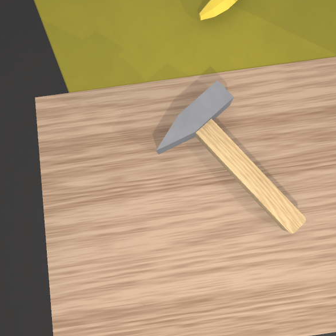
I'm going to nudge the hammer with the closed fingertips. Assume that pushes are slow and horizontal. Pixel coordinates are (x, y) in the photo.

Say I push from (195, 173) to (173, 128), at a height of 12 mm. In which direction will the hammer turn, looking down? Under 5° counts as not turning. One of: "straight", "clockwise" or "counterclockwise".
clockwise
